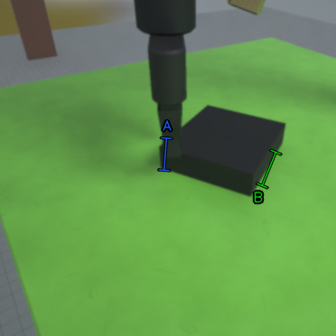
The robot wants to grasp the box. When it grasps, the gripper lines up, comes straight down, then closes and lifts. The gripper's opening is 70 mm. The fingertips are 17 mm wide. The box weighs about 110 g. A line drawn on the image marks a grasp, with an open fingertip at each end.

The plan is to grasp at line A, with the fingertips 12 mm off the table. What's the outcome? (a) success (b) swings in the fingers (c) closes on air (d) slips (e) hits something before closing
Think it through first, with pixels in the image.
Open fingertips: (166, 138) and (164, 170)
Way in: clear.
The fingers overlap it by 19 mm from their tips.
They meet a corner or a slope.
That's too steep for friction to hold.
Answer: d
